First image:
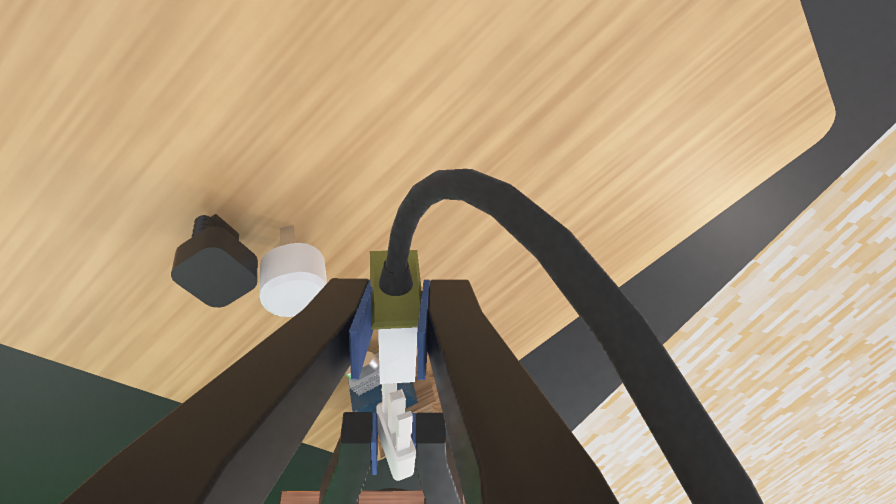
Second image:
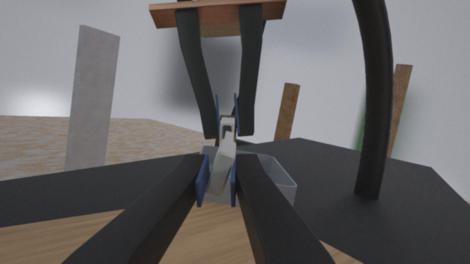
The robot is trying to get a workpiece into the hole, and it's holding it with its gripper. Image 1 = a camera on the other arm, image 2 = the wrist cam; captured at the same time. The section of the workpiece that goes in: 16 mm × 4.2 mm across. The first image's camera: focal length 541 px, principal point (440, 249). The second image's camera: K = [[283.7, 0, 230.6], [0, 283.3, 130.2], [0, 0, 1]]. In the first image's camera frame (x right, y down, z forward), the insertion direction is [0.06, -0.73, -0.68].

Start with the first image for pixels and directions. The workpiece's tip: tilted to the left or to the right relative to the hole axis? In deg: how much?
Right, 1 degree

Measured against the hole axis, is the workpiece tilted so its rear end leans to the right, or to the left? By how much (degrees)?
Left, 1 degree

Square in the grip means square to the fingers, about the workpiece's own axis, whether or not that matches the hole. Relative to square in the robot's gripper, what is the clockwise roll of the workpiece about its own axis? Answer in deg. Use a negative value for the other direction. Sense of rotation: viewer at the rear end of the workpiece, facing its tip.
21

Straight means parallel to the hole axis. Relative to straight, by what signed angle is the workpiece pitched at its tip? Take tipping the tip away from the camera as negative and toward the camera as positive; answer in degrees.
+5°

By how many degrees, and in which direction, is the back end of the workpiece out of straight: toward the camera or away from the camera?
5°, away from the camera

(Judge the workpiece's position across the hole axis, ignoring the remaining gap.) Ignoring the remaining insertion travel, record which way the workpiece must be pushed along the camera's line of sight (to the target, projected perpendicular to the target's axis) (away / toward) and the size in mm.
Away, 1.7 mm

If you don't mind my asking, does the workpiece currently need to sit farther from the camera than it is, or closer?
farther

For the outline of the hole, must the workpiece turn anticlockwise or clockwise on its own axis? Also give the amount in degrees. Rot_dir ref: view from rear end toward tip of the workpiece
Anticlockwise, 16 degrees

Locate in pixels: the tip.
(396, 395)

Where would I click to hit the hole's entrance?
(395, 349)

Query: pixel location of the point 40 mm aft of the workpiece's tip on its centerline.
(394, 450)

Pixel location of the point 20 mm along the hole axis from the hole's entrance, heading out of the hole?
(395, 392)

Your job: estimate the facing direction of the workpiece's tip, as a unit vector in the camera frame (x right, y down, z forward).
[0.08, -0.66, -0.74]

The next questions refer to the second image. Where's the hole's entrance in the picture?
(226, 139)

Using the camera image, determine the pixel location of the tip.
(225, 143)

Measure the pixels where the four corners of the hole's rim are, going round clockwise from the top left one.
(222, 125), (231, 125), (230, 153), (221, 153)

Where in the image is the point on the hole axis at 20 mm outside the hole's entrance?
(224, 147)

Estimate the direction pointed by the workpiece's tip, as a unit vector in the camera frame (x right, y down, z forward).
[0.04, -0.27, 0.96]

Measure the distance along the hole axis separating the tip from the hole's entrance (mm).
18.9 mm

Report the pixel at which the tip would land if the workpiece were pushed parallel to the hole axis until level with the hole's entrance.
(227, 136)

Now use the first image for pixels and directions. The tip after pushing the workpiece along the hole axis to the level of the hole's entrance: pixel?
(397, 355)
